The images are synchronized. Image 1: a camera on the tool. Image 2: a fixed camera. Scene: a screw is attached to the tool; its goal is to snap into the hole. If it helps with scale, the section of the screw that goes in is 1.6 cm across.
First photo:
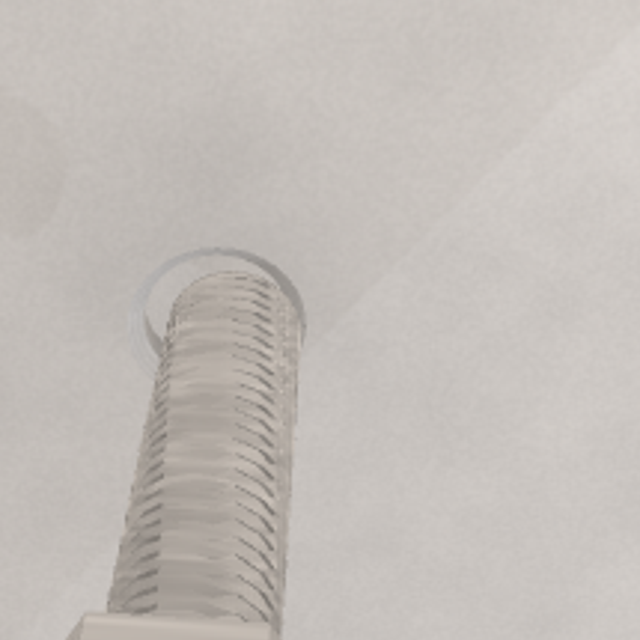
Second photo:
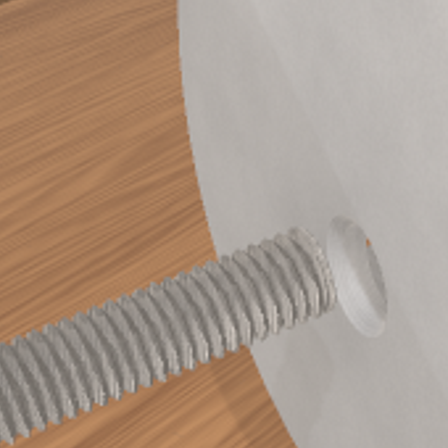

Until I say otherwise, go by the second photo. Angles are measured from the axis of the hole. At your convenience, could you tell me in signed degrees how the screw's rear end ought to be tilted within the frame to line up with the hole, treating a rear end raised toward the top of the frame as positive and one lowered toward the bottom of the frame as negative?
+5°
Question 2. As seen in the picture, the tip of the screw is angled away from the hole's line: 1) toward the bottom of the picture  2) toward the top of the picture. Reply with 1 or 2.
2
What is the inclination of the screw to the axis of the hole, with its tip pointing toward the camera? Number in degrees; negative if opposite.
3
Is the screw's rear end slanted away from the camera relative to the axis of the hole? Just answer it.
yes
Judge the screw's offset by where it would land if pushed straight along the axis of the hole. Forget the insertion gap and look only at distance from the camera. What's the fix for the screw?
Move it toward the camera.
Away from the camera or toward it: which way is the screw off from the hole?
away
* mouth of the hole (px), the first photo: (216, 327)
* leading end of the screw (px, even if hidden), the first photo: (234, 328)
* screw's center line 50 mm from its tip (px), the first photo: (197, 595)
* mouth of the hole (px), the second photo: (355, 276)
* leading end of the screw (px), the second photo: (315, 268)
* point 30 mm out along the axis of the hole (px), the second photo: (192, 326)
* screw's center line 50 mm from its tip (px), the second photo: (34, 381)
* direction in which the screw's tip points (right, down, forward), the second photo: [0.85, -0.32, 0.42]
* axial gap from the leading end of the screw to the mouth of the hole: 6 mm
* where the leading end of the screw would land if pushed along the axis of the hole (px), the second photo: (346, 259)
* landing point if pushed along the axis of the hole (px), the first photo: (232, 303)
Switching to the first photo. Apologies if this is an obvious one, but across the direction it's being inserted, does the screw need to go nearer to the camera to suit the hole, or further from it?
further
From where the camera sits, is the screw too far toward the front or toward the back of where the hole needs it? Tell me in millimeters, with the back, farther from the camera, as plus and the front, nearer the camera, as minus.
-3 mm
